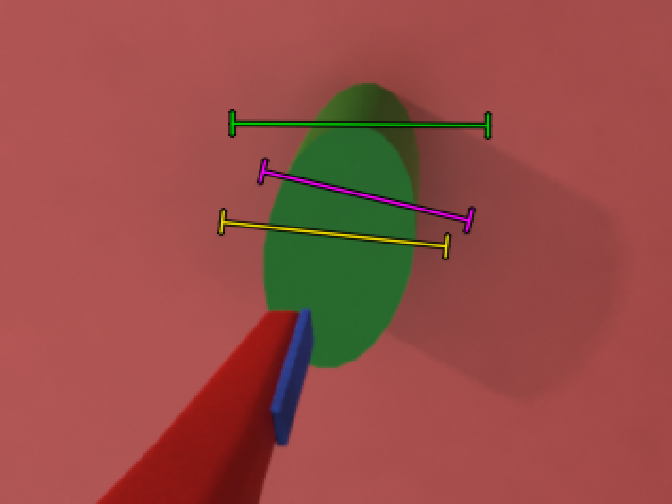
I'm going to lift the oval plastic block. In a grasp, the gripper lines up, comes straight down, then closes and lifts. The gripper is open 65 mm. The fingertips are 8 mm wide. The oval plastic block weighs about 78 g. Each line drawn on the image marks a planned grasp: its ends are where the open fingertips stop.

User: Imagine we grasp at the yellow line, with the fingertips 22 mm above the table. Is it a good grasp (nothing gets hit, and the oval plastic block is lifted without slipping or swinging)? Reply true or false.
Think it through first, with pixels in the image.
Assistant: Open fingertips: [222, 221] and [446, 246]
Way in: clear.
The fingers overlap it by 10 mm from their tips.
Width at the pads: 40 mm
Once gripped, the pads press on it head-on.
Weight: about 78 g
Center of mass: [346, 228], 2 mm horizontally from the middle of where it's gripped
The pads can hold that.
Answer: true
